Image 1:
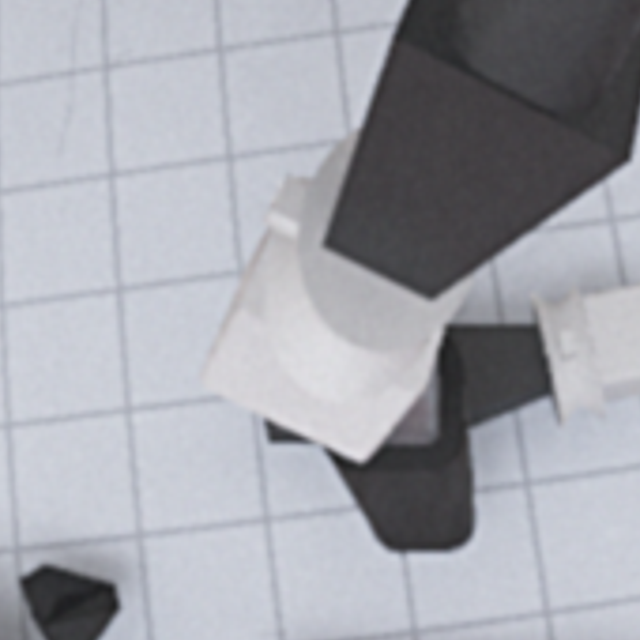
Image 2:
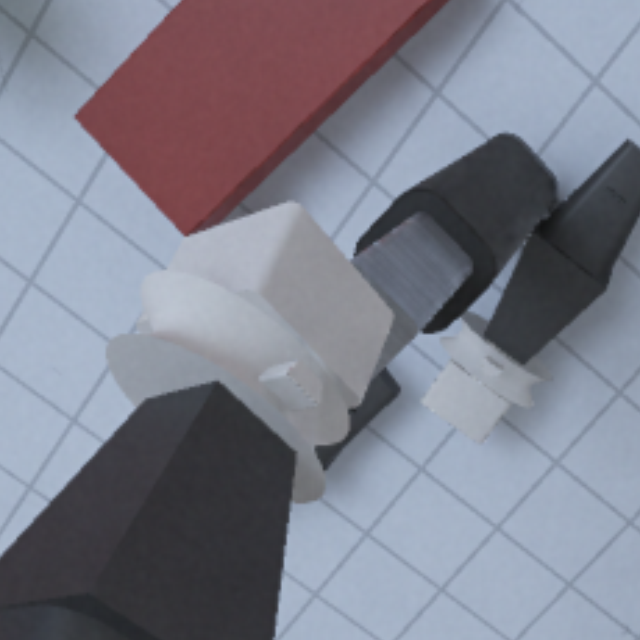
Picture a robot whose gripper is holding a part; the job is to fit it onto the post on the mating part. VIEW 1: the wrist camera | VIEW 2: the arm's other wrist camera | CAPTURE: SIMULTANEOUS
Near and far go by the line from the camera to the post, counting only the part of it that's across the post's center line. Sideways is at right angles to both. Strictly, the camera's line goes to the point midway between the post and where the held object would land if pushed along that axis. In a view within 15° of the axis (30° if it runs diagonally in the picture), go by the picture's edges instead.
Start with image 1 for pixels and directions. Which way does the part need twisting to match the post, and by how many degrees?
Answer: Counterclockwise, 20°

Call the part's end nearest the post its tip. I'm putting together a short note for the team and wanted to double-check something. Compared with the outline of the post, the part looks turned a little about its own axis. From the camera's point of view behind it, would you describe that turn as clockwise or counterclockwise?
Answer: Clockwise

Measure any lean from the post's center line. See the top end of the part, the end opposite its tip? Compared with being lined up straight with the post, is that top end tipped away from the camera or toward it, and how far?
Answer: Away from the camera, 9 degrees.

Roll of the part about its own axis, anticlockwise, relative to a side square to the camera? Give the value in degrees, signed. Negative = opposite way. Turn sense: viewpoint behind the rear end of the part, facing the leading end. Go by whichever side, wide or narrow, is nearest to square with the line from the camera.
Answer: 10

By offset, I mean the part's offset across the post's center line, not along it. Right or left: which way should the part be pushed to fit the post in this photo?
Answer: It should be pushed to the right.

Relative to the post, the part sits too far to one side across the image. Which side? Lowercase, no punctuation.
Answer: left

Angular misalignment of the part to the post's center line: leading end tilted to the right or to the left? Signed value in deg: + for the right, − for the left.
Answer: -31

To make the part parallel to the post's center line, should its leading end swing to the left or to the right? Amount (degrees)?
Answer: Right, 31 deg

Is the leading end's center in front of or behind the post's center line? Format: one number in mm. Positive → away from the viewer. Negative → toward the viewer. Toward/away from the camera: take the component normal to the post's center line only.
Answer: -6.8
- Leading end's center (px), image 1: [307, 355]
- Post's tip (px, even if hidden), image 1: [367, 316]
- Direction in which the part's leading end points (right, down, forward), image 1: [-0.43, 0.57, 0.70]
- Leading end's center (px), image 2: [291, 278]
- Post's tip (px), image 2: [356, 325]
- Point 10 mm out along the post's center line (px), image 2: [335, 344]
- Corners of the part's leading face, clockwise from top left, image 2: [178, 238], [297, 197], [399, 317], [286, 347]
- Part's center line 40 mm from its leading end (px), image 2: [169, 540]
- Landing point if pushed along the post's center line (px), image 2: [331, 252]
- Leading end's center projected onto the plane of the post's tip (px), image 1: [325, 391]

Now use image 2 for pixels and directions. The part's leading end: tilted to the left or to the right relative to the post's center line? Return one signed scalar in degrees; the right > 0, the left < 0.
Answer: 8
